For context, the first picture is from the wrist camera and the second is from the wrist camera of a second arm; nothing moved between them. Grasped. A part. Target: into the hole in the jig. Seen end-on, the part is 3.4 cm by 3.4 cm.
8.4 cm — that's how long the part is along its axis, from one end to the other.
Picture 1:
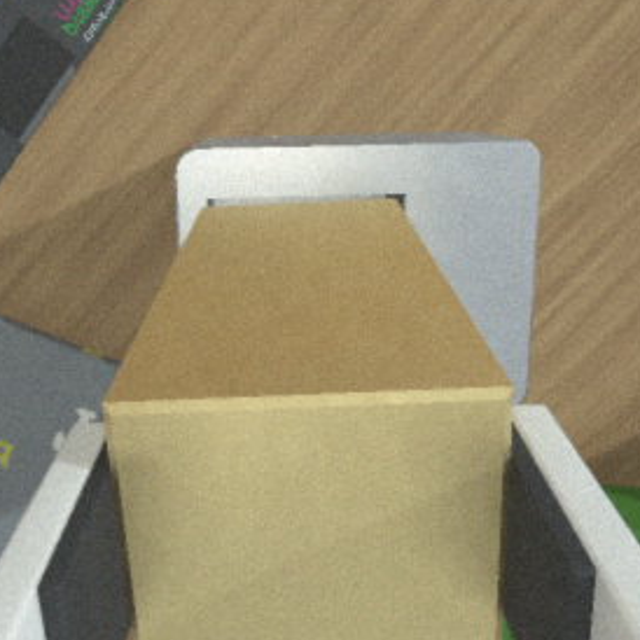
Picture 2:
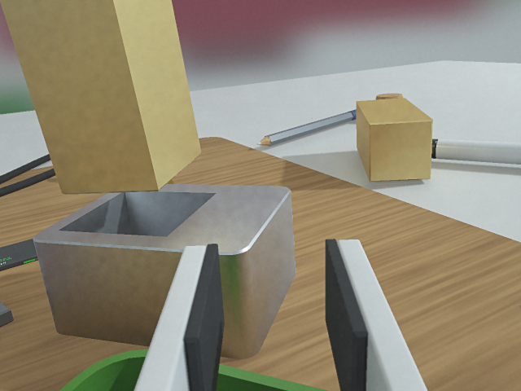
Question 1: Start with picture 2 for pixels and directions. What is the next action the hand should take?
Tilt the part's back end 4 degrees to the right, pivoting on its tip. Move the part 3.2 mm nearer to the camera. Then slide it straight in.
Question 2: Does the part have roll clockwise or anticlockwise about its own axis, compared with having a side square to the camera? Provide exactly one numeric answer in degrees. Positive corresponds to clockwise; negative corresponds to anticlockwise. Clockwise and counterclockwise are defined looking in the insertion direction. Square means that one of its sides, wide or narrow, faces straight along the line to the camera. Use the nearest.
33
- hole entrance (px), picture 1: [307, 293]
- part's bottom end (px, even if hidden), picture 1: [302, 294]
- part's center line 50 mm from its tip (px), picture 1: [307, 409]
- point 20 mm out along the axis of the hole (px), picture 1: [315, 319]
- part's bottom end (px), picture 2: [136, 173]
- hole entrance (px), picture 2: [142, 210]
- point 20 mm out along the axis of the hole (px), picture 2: [132, 152]
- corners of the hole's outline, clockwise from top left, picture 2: [57, 230], [124, 190], [216, 193], [166, 236]
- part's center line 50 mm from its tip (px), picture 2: [96, 15]
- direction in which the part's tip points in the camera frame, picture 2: [0.14, 0.92, 0.37]
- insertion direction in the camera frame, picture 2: [0.08, 0.94, 0.33]
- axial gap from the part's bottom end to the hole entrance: 12.0 mm
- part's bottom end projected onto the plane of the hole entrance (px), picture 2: [142, 207]
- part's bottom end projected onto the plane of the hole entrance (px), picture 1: [298, 280]
